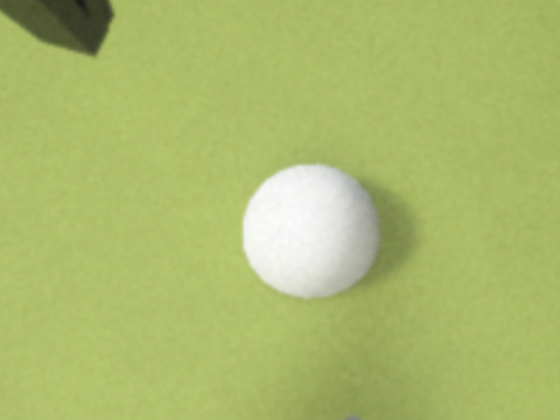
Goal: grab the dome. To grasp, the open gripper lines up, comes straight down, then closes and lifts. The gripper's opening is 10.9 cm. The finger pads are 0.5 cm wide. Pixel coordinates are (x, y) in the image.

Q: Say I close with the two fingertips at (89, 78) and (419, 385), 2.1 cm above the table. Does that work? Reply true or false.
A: false
